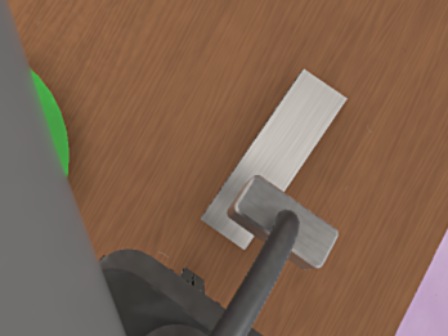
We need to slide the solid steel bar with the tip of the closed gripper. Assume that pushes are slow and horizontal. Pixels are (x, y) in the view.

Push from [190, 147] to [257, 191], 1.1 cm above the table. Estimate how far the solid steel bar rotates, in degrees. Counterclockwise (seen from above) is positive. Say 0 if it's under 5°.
25
